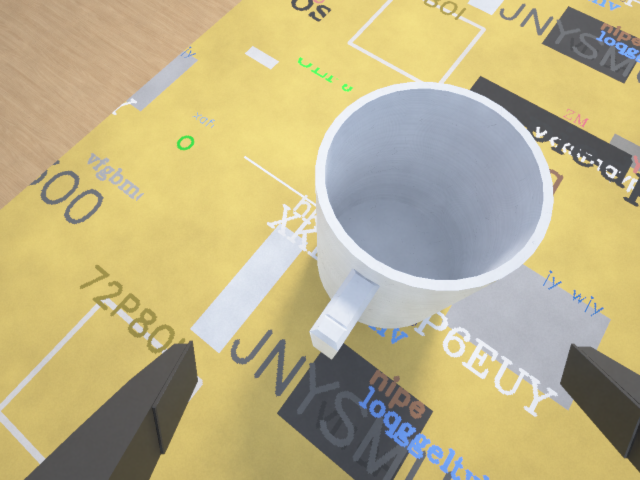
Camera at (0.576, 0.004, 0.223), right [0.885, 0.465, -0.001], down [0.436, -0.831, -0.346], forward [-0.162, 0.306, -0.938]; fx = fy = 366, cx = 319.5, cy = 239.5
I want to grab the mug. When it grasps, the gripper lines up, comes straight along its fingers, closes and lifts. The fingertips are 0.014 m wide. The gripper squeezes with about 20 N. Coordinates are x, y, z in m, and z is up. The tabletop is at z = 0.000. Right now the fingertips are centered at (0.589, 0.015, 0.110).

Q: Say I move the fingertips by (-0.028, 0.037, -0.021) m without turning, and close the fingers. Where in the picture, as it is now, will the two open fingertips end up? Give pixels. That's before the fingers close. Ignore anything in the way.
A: (206, 239) and (483, 241)

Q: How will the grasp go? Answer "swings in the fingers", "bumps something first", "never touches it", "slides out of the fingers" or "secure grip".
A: bumps something first

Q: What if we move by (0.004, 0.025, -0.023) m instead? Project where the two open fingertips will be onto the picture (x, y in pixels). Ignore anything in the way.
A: (263, 304) and (553, 306)

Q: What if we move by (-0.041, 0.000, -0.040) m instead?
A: (144, 315) and (405, 317)

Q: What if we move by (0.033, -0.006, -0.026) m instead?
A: (289, 426) and (608, 429)

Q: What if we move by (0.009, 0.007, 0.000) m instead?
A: (236, 352) and (602, 355)
